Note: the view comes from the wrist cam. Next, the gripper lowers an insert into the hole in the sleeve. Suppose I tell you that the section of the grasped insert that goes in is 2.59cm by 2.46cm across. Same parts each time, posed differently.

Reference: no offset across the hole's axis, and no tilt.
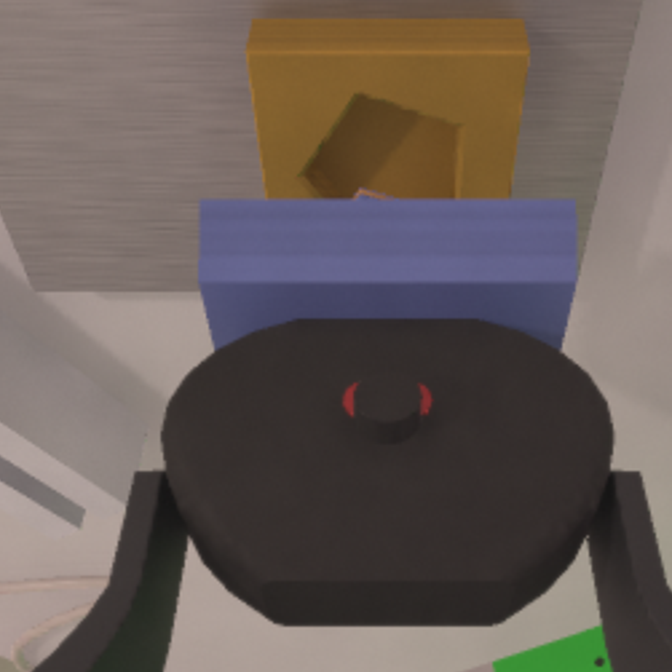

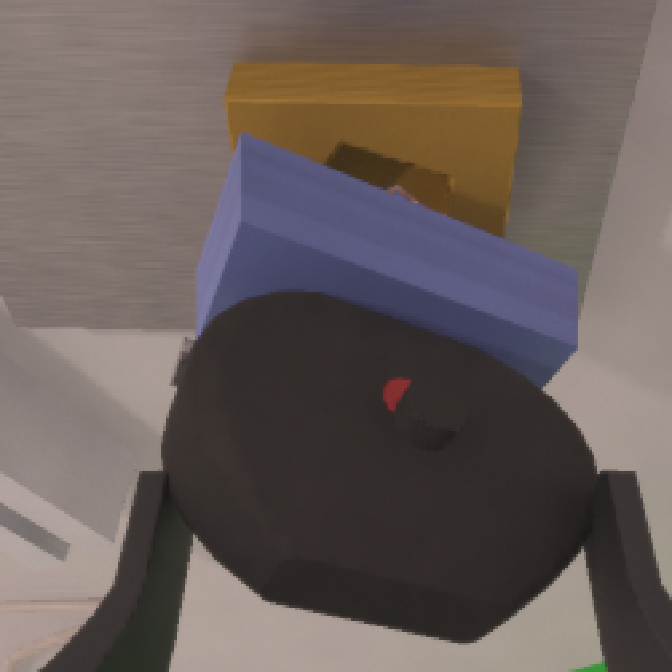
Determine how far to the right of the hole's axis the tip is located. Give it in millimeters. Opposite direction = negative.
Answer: 2.4
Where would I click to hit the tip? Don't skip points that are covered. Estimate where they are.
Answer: (387, 239)
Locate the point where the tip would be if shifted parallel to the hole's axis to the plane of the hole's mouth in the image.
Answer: (388, 220)
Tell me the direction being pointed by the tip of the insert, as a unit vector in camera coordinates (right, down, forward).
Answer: [0.00, -0.80, 0.60]
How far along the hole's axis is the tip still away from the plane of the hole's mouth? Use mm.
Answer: 5.6 mm
